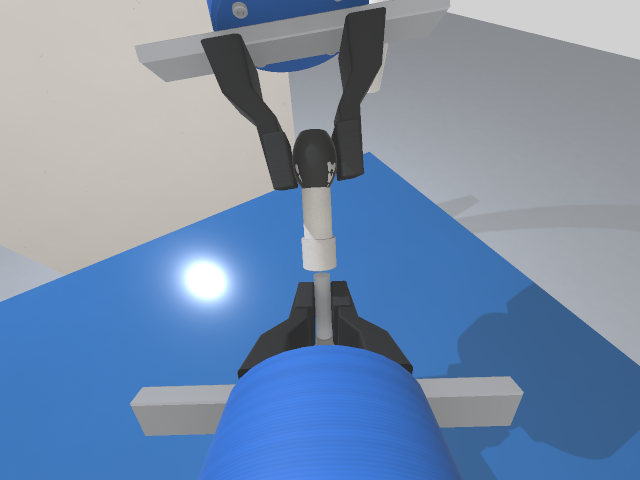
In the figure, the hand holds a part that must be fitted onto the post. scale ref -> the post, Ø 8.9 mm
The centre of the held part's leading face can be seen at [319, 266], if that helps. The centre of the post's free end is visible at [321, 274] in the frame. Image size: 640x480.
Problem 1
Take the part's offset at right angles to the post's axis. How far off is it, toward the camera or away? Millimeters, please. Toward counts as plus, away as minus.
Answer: +11.8 mm
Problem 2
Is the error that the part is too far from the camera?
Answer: No
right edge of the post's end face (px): [329, 274]
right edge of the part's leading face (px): [336, 265]
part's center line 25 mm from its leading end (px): [317, 215]
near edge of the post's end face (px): [321, 277]
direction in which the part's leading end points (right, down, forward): [0.05, 0.99, 0.15]
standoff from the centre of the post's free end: 7.9 mm
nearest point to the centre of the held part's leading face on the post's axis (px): [320, 260]
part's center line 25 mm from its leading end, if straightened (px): [317, 215]
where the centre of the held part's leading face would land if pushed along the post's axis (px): [320, 282]
